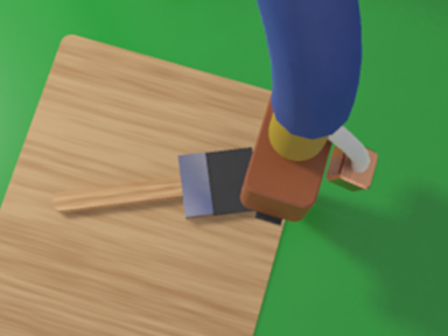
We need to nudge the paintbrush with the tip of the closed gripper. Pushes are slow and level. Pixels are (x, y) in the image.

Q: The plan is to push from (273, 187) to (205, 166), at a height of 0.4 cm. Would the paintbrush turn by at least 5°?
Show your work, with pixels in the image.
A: In the image, it goes mostly left.
The center of mass is at (181, 187).
The push's line passes above the center of mass.
Pushing left, above the center of mass, turns it counterclockwise.
Answer: Yes
